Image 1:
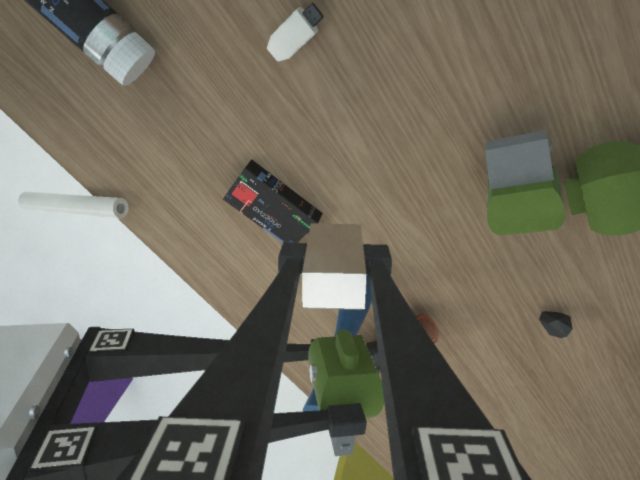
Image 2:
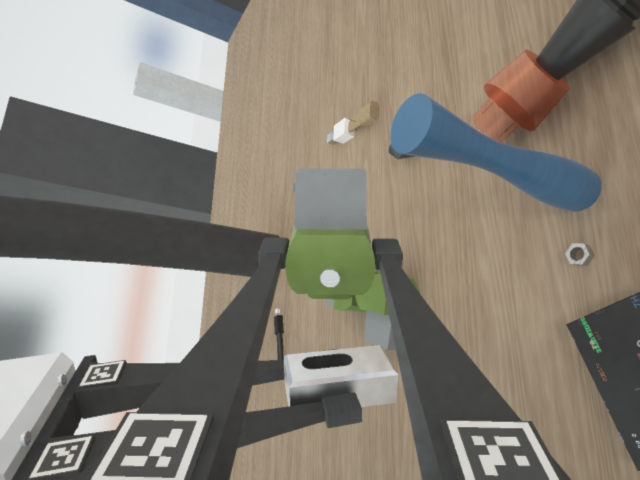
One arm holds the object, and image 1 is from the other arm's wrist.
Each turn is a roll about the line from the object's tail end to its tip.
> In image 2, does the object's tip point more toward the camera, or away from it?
away
